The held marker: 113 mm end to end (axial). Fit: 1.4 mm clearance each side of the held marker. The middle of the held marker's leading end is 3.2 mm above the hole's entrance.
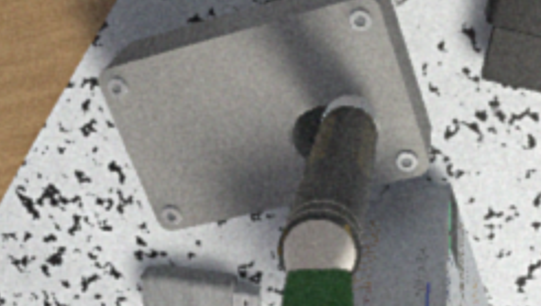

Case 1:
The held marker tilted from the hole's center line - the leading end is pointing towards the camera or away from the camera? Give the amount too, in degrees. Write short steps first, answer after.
Leading end at [351, 121]
50 mm back along its center line: [335, 186]
If it were straight, that would be at [325, 217]
The difference has a component of 31.2 px towards the camera
At about 4.08 px/mm, that's 31.2 / 4.08 = 7.6 mm
Its back end leans asin(7.6 / 50) = 9° that way, so its leading end points away from the camera
Answer: 9 degrees away
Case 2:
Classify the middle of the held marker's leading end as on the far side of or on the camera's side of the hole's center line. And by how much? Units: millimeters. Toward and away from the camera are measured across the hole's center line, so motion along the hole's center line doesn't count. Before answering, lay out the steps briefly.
Leading end at [351, 121], hole at [323, 138]
Gap along the axis ≈ 3.2 mm
Pushed straight in, it lands at [352, 116]
Its miss has a component of 28.3 px towards the camera
Scale that way ≈ 3.4 px/mm
Offset = 28.3 / 3.4 = 8.3 mm
Answer: 8.3 mm to the camera's side
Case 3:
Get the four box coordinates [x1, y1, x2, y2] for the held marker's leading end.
[327, 98, 375, 144]
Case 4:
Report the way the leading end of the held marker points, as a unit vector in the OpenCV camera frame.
[0.10, -0.18, 0.98]
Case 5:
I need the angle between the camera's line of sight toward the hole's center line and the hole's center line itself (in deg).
26
